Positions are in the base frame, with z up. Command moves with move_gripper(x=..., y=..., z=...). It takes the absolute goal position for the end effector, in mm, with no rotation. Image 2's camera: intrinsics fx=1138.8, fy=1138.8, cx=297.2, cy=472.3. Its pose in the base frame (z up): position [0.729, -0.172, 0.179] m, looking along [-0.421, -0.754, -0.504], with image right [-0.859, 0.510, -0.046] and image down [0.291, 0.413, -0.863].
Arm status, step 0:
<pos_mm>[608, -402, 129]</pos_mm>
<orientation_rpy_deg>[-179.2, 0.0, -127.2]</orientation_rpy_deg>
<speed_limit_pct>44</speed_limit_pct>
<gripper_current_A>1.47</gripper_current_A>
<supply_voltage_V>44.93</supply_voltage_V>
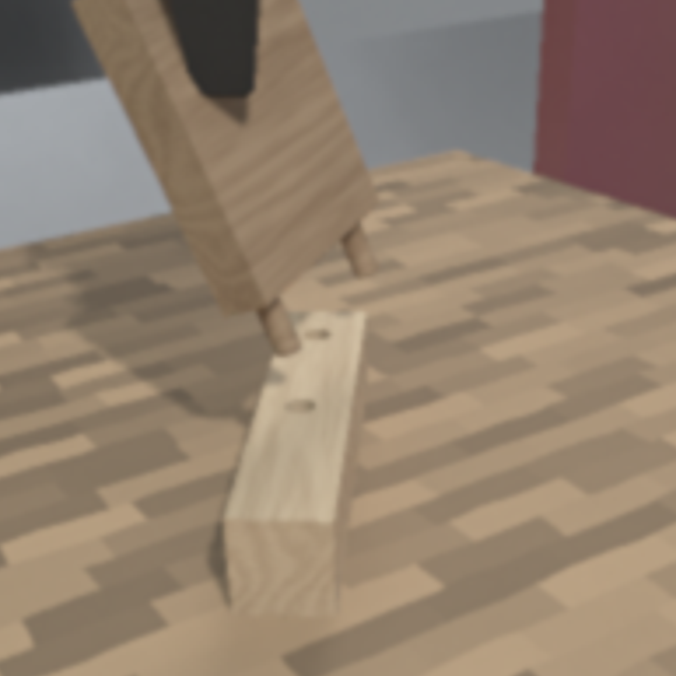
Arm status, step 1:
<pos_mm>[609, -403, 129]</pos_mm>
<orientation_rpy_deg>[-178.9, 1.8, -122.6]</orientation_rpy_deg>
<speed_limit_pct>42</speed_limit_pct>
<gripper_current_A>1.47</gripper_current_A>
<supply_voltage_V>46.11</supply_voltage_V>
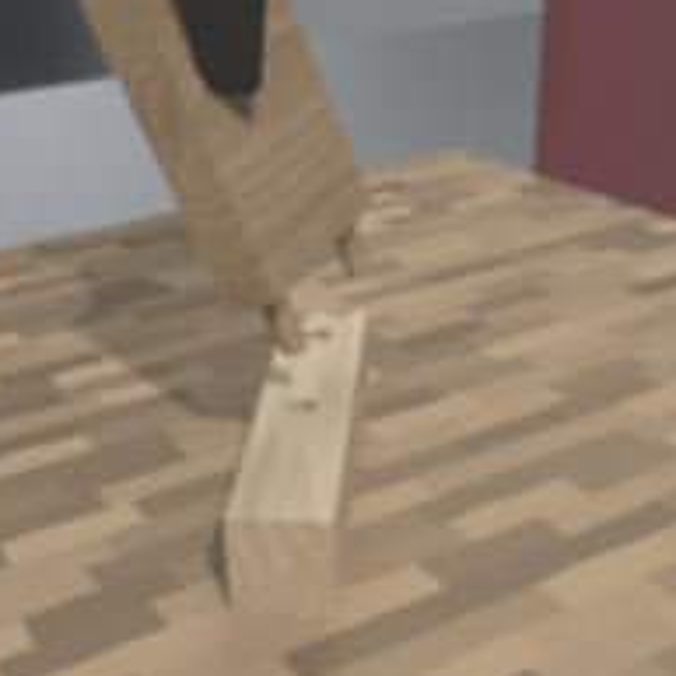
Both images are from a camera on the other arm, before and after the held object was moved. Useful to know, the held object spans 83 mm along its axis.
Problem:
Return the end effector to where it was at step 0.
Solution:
move_gripper(x=608, y=-402, z=129)
